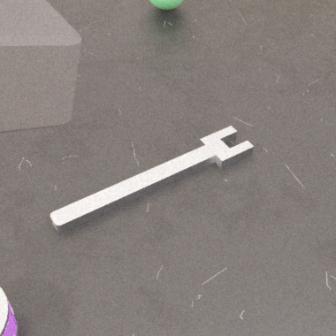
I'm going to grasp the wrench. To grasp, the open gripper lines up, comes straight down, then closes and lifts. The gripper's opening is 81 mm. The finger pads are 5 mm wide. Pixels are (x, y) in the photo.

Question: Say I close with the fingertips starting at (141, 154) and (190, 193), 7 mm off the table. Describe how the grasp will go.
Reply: It's held firmly, and lifts cleanly.
